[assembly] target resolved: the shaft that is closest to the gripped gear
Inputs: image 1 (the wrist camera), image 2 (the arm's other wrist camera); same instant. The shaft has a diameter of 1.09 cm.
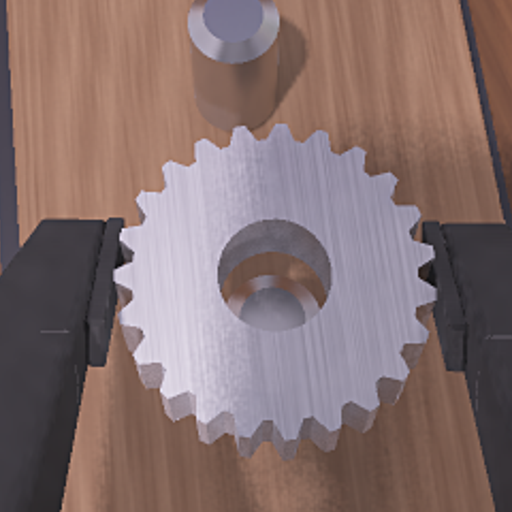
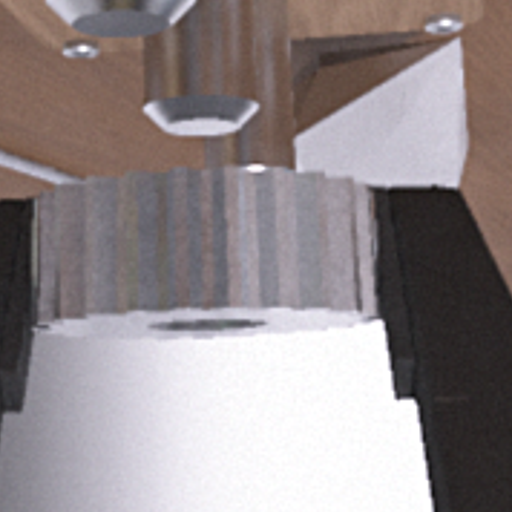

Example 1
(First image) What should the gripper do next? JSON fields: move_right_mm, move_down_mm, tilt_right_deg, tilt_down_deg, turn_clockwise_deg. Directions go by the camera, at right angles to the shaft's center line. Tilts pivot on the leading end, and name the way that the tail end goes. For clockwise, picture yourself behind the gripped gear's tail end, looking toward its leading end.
{"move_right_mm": 0.0, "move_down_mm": 0.0, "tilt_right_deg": 0, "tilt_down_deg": 0, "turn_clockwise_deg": 0}
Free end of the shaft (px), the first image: (272, 320)
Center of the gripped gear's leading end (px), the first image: (273, 304)
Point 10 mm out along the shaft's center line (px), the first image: (273, 295)
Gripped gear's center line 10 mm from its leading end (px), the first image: (274, 277)
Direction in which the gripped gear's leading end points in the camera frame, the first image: [0.05, 0.45, 0.89]
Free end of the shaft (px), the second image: (201, 127)
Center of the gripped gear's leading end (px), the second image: (203, 198)
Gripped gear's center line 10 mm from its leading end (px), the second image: (206, 310)
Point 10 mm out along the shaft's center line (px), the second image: (204, 236)
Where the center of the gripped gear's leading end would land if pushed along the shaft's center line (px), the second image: (201, 127)
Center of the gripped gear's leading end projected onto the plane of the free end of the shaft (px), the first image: (272, 319)
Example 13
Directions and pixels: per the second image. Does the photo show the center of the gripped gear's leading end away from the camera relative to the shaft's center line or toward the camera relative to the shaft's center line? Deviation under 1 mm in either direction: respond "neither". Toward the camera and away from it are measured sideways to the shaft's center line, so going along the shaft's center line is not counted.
neither
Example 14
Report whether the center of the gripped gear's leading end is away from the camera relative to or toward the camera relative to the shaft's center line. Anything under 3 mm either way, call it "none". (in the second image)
none
